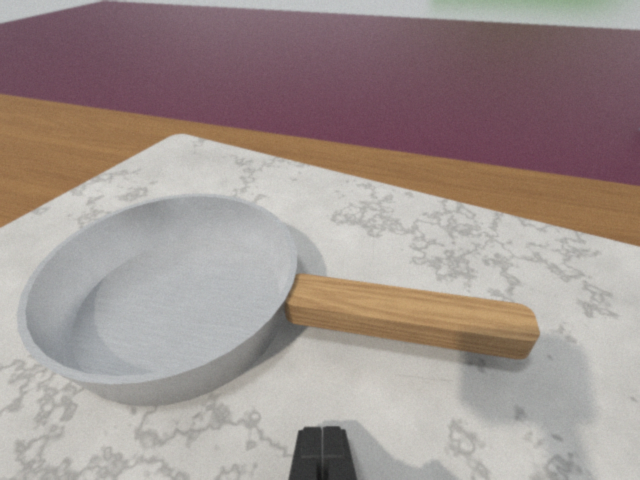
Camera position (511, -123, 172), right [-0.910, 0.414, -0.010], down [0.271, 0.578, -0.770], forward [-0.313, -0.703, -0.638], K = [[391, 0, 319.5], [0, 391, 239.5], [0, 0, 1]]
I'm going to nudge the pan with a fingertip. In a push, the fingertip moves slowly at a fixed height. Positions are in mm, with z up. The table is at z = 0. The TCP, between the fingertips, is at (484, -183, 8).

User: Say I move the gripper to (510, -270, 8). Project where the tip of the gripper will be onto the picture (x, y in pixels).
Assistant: (209, 316)

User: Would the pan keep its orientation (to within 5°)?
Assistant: Yes
